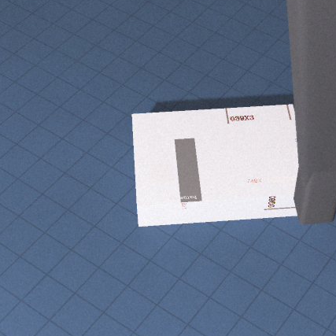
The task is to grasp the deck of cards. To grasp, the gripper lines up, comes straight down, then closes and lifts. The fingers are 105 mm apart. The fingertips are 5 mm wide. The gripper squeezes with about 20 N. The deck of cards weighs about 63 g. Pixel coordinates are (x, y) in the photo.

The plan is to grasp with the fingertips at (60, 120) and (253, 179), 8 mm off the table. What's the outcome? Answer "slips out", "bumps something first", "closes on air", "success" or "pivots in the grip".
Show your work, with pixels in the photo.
Way in: a finger hits the deck of cards at (268, 177).
Answer: bumps something first
